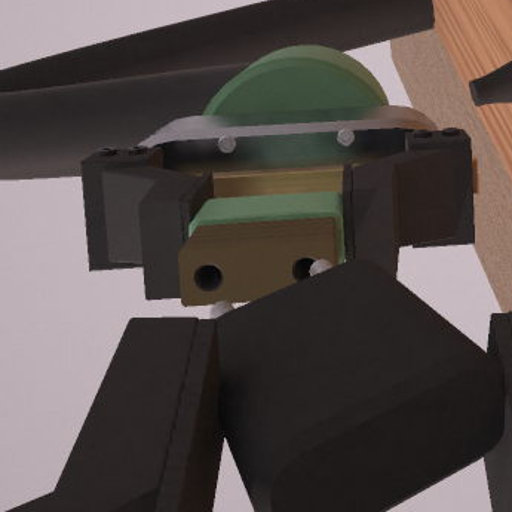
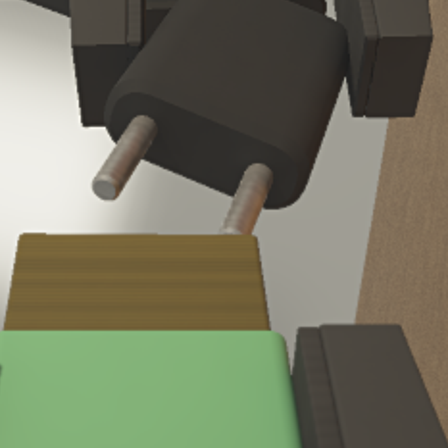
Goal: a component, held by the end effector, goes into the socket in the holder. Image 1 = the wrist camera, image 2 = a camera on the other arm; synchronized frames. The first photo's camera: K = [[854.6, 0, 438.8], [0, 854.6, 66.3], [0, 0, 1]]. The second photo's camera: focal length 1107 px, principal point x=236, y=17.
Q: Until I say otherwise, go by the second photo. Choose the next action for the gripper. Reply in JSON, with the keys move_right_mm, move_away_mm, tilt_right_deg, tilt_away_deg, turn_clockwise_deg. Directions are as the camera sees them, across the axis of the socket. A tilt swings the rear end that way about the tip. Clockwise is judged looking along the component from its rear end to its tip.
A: {"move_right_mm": -3.9, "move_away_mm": -0.9, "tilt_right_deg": -19, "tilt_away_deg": 0, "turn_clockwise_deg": 13}
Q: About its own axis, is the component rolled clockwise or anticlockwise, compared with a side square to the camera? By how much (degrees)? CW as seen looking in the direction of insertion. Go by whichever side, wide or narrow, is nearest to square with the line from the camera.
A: clockwise, 6.8 degrees
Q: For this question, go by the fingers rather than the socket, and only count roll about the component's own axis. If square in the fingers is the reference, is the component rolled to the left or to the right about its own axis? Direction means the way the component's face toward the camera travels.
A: right
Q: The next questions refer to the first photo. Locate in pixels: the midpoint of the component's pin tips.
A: x=272, y=290
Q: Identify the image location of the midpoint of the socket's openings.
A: x=257, y=273
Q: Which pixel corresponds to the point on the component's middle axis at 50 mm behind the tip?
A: x=362, y=409
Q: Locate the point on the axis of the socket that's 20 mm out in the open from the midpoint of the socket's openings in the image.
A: x=244, y=311
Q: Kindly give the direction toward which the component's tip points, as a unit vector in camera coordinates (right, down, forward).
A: [-0.41, -0.07, 0.91]
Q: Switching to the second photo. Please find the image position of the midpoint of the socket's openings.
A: x=138, y=269
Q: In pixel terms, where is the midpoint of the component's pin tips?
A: x=167, y=216
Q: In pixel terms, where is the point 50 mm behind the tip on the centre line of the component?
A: x=253, y=54
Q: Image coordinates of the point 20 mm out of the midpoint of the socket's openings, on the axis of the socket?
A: x=138, y=178
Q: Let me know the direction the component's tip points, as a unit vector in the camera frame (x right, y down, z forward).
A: [-0.25, 0.42, -0.87]
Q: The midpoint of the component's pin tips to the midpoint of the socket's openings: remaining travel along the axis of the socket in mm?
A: 12.1 mm
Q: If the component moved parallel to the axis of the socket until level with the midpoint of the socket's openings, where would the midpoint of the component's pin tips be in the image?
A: x=168, y=273
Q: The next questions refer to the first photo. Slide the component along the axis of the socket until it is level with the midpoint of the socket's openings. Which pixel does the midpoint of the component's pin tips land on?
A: x=278, y=268
